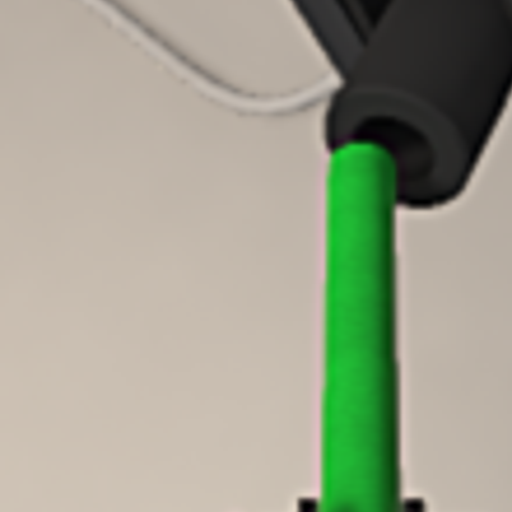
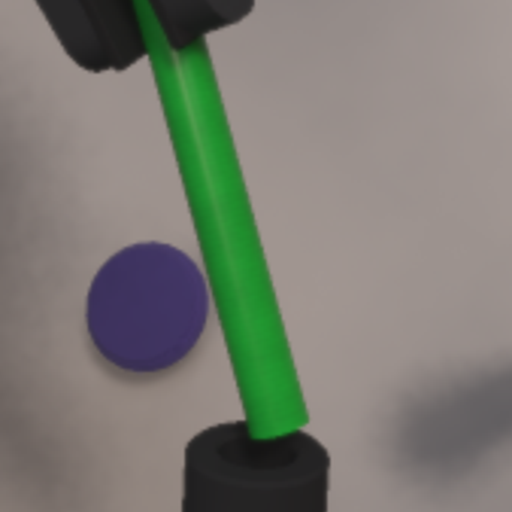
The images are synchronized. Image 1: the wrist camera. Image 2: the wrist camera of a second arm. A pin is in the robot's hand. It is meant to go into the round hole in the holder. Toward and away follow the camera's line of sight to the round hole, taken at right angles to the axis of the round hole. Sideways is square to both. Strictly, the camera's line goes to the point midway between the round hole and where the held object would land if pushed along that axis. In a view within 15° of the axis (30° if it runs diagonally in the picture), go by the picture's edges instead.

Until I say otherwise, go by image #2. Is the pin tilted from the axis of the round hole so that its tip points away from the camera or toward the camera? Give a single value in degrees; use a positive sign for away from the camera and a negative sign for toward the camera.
-11
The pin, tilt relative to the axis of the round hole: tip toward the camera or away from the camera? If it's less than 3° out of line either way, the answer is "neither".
toward
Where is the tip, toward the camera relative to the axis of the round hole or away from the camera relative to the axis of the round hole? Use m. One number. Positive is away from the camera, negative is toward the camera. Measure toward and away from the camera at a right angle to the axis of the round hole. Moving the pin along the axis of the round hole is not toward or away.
-0.0006
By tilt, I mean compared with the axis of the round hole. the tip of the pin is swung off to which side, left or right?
right
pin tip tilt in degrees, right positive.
19
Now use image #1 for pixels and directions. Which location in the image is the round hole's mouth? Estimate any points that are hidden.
[394, 151]
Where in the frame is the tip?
[361, 169]
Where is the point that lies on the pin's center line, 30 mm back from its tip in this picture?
[361, 478]
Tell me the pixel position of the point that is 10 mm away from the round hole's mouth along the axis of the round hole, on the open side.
[348, 234]
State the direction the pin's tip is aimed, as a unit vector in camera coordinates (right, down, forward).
[-0.01, -0.55, 0.83]
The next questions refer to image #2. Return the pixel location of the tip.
[280, 428]
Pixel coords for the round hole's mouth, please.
[257, 449]
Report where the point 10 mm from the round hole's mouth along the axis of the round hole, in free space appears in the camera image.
[263, 344]
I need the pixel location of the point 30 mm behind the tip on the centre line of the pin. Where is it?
[193, 107]
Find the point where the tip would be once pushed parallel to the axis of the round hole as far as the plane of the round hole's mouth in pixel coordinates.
[278, 454]
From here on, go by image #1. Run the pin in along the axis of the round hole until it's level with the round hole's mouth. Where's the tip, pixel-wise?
[372, 149]
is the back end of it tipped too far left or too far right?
right
